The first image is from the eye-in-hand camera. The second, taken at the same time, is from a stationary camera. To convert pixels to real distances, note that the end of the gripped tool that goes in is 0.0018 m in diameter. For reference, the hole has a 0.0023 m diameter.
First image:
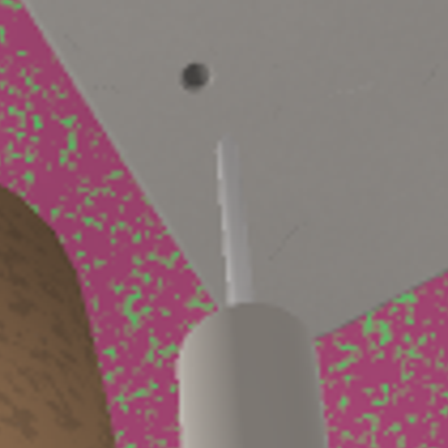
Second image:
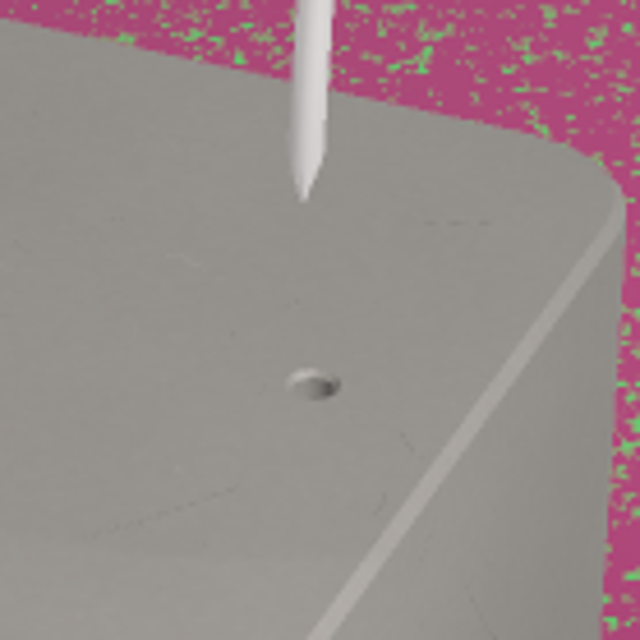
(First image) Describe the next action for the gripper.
Tilt the gripped tool's back end 4.2° to the right, pivoting on its tip. Move the gripped tool 1 mm to the left. Then slide it straight in.
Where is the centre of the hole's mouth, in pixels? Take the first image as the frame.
(197,77)
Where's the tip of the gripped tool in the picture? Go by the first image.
(226,133)
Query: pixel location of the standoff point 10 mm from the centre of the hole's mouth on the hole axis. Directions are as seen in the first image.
(210,131)
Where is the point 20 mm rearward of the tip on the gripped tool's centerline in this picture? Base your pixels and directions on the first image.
(237,256)
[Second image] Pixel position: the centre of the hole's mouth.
(313,384)
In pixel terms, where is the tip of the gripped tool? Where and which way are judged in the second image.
(302,200)
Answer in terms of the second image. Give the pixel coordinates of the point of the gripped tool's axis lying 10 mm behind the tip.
(313,31)
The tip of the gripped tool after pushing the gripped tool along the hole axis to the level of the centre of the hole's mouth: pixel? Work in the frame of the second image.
(301,373)
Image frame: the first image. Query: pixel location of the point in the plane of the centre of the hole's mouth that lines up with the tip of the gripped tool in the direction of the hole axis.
(211,77)
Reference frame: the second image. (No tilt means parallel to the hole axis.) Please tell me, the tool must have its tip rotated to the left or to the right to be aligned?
To the right.
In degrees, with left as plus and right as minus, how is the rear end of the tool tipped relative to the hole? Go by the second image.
-2.6°
